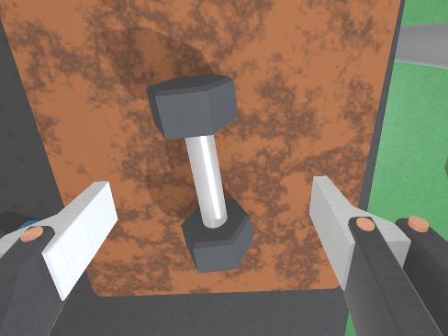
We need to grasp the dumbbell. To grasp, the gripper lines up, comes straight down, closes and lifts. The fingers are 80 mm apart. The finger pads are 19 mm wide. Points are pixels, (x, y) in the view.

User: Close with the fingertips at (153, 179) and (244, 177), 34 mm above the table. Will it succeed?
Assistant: No.
